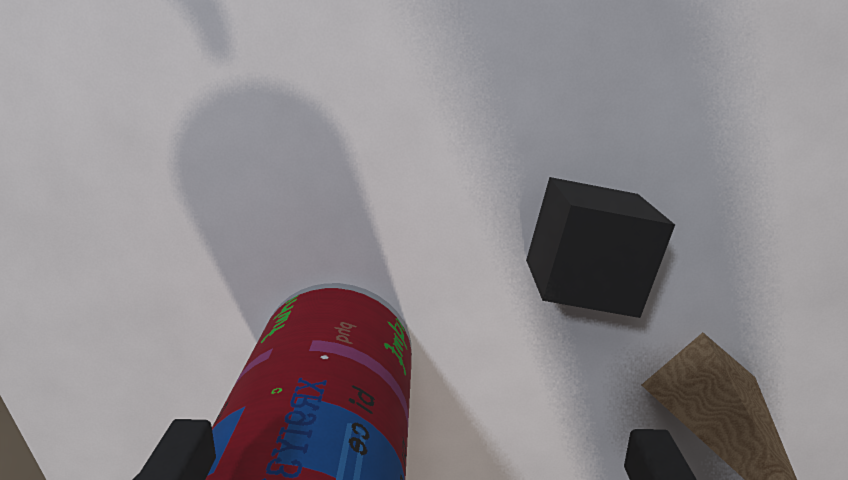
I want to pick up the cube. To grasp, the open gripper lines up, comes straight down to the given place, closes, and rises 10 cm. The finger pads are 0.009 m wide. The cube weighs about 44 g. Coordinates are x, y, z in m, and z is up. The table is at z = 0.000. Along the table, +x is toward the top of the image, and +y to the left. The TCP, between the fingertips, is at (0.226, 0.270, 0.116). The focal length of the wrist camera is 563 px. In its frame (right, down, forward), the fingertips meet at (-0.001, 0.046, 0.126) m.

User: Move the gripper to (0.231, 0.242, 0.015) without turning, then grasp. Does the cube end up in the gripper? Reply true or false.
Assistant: false

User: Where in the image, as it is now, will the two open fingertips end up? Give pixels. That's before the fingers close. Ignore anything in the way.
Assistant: (377, 247) and (615, 252)

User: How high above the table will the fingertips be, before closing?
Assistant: 0.015 m

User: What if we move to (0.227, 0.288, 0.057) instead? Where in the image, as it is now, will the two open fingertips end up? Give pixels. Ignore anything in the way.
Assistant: (225, 309) and (513, 315)
